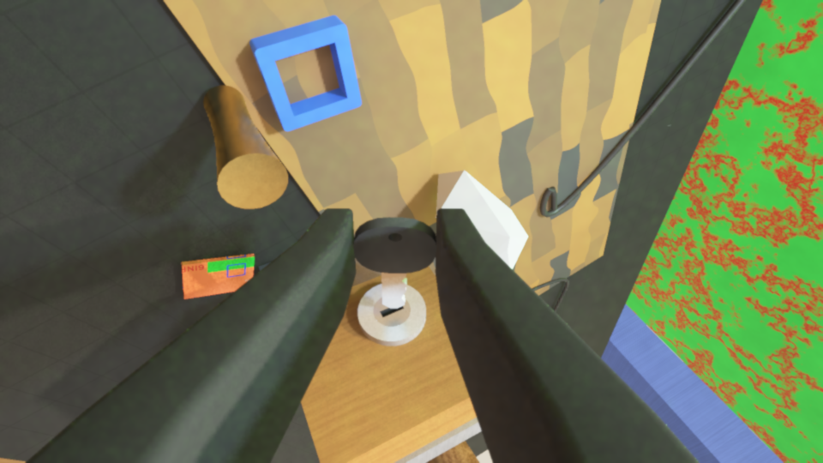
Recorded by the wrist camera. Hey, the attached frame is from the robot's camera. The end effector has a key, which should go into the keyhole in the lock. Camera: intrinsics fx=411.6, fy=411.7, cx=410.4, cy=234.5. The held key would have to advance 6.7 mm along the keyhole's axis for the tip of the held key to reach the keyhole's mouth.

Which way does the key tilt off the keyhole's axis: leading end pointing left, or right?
left
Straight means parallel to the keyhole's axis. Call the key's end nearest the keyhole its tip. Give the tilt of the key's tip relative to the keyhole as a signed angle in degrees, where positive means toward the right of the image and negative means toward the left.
-2°
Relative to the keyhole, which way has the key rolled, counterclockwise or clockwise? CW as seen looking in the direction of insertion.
clockwise
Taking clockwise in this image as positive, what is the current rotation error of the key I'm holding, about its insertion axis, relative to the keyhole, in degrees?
+27°
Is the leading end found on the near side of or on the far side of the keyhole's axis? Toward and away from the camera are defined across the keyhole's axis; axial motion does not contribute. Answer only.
near side
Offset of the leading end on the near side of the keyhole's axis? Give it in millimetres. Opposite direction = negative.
2.2
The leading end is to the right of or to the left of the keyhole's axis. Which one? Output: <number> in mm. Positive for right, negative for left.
0.9
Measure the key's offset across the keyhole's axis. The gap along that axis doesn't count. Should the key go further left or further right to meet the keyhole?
left
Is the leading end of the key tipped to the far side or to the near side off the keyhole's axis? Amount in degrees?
6° to the far side
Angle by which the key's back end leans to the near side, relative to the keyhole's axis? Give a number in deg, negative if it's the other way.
6
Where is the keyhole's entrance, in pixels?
(391, 310)
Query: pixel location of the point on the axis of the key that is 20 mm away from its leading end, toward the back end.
(394, 277)
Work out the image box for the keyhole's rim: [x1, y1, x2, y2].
[379, 302, 404, 317]
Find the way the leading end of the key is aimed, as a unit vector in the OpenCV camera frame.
[-0.04, 0.60, 0.80]
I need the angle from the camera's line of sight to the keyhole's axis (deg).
32
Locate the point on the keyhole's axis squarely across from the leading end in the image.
(391, 300)
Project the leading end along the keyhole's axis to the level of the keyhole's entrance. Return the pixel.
(394, 314)
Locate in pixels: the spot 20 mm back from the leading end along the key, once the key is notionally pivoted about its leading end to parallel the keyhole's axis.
(392, 273)
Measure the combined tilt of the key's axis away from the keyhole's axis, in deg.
6
